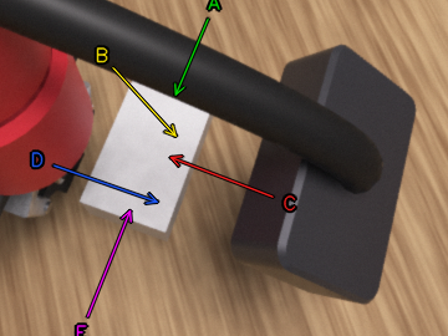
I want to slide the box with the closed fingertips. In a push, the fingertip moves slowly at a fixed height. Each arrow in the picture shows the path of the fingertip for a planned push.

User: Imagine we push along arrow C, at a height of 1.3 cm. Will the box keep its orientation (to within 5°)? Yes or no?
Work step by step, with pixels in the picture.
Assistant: The push goes from (273, 196) to (171, 157).
In the picture, it goes mostly left.
The center of mass is at (153, 152).
The push's line passes through the center of mass.
Pushing left, through the center of mass, slides it with almost no turn.
Answer: Yes
